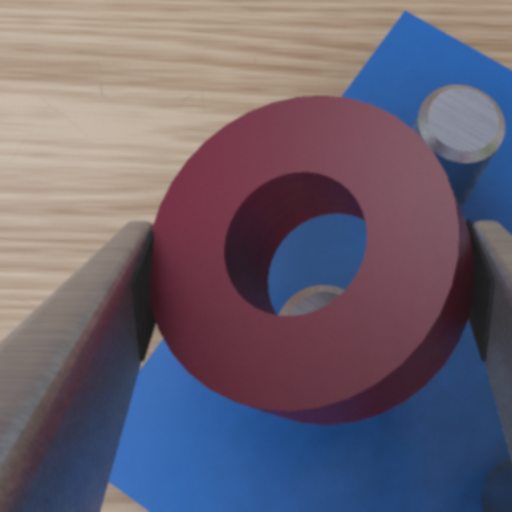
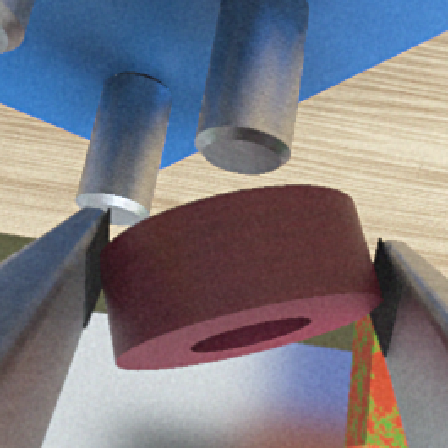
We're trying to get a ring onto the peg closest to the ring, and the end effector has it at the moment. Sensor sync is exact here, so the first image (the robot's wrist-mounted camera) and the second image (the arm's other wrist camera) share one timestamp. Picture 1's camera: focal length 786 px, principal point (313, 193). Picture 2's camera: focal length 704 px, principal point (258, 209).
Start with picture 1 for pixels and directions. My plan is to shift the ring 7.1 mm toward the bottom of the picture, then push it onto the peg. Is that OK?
No. Tilt the ring's rear end 21 degrees to the right, pivoting on its leading end. Then make that move, and slide it straight on.
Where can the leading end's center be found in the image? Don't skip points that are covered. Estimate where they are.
(330, 275)
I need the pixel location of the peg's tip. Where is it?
(325, 330)
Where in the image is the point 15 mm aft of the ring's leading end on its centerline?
(305, 252)
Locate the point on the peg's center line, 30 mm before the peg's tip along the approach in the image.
(337, 292)
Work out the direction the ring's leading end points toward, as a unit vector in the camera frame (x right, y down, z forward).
[0.31, 0.36, 0.88]
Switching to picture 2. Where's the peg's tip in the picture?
(241, 158)
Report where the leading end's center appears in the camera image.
(229, 238)
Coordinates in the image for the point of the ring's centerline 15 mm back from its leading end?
(244, 306)
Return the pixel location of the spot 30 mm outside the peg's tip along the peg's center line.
(220, 296)
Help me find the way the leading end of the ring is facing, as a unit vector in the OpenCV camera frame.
[-0.23, -0.92, 0.32]
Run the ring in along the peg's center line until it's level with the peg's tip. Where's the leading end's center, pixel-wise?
(239, 171)
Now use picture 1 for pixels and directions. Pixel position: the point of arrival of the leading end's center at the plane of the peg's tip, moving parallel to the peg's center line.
(324, 297)
